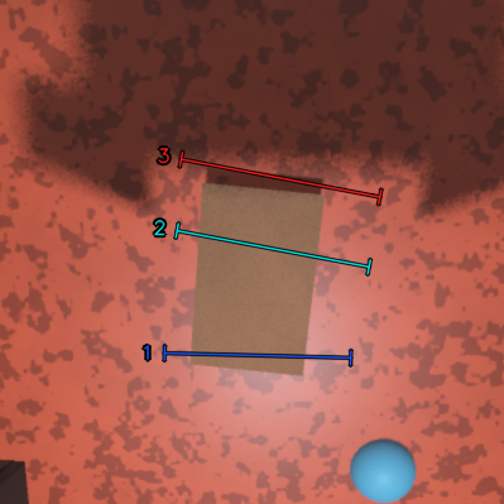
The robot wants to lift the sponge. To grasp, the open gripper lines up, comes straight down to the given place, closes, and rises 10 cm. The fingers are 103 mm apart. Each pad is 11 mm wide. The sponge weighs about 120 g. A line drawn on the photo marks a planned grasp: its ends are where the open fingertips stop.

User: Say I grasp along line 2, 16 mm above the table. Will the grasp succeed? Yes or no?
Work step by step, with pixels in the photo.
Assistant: Open fingertips: (177, 230) and (369, 266)
Way in: clear.
The fingers overlap it by 11 mm from their tips.
Width at the pads: 60 mm
Once gripped, the pads press on it head-on.
Weight: about 120 g
Center of mass: (255, 280), 18 mm horizontally from the middle of where it's gripped
The pads can hold that.
Answer: Yes
